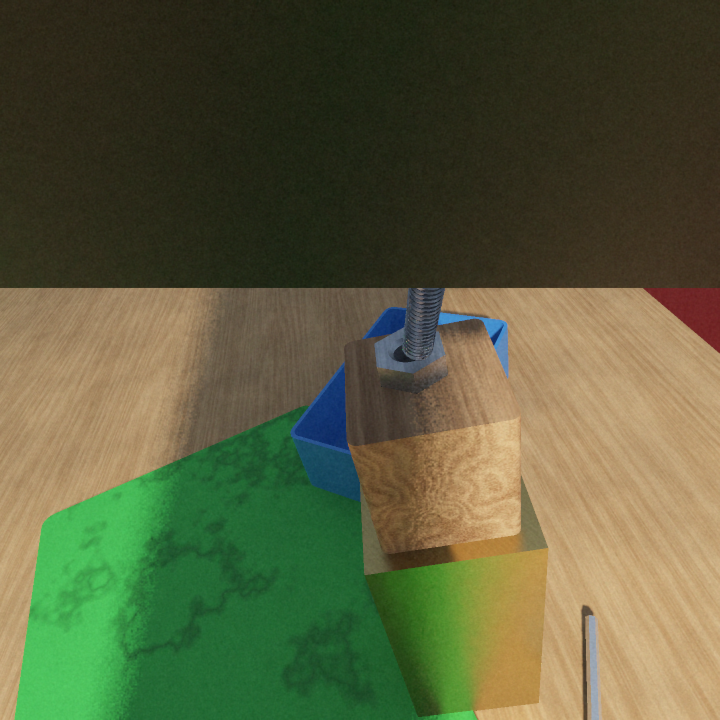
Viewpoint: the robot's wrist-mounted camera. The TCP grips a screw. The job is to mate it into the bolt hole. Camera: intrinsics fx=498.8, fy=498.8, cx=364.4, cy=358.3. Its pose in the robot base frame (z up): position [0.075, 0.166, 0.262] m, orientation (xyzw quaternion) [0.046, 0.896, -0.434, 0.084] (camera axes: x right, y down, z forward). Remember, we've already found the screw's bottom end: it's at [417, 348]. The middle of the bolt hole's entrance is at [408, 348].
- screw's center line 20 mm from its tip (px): [425, 297]
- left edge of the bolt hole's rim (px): [392, 351]
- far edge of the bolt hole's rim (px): [407, 339]
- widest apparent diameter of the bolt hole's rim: 32 px
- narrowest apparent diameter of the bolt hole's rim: 19 px
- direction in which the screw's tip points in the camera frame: [0.00, 0.55, 0.83]
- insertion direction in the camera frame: [0.19, 0.77, 0.61]
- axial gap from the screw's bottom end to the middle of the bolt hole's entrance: 3.4 mm
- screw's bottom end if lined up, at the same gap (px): [406, 338]
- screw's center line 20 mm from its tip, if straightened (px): [406, 281]
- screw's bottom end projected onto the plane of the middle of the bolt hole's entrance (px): [419, 358]
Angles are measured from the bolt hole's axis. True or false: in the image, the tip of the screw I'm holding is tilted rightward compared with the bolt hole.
False
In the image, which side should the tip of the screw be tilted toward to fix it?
Right
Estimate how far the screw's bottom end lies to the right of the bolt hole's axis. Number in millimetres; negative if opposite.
2.3
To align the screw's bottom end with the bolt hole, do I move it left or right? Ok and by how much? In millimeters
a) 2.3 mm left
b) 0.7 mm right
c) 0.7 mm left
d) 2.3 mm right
a
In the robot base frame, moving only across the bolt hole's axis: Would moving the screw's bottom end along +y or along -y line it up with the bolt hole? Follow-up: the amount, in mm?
-y, 4.8 mm
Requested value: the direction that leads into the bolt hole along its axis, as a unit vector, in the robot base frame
[0.00, 0.00, -1.00]
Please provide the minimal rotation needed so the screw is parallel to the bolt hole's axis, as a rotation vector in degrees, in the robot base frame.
[18, 10, 0]
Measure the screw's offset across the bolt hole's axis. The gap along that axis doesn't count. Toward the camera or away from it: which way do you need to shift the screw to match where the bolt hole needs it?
Away
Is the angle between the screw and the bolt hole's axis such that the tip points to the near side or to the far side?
far side
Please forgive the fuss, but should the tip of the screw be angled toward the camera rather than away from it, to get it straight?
Yes
